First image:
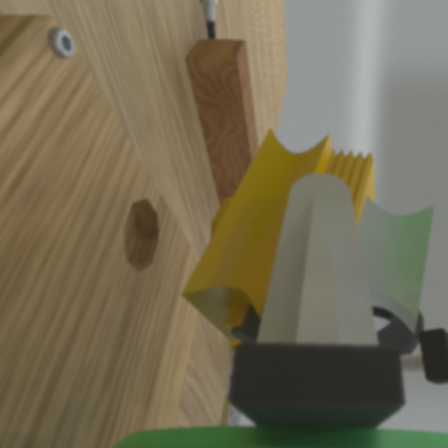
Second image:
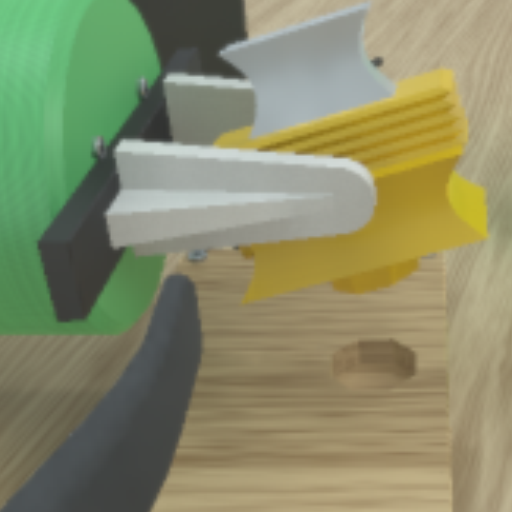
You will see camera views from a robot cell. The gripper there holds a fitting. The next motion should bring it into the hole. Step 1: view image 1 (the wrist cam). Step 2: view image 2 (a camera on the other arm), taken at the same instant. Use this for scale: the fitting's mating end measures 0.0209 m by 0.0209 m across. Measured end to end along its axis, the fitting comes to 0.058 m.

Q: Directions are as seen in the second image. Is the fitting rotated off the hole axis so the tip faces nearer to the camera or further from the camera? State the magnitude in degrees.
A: Nearer, 10 degrees
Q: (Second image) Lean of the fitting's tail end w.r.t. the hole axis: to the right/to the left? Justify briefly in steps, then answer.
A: Tip at (378, 273)
50 mm back along its center line: (308, 65)
If it were straight, that would be at (367, 65)
The difference has a component of 60.1 px to the left
At about 4.73 px/mm, that's 60.1 / 4.73 = 12.7 mm
Its tail end leans asin(12.7 / 50) = 15° that way, so its tip points to the right
Final answer: Left
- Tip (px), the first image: (229, 229)
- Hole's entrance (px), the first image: (143, 234)
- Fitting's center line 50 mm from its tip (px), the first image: (392, 260)
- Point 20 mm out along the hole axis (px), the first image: (208, 236)
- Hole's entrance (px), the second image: (373, 363)
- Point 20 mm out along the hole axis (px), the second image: (369, 294)
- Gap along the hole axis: 25.9 mm
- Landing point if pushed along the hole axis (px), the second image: (383, 364)
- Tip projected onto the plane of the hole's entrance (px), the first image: (145, 228)
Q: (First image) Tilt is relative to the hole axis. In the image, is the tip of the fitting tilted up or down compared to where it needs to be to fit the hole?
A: up
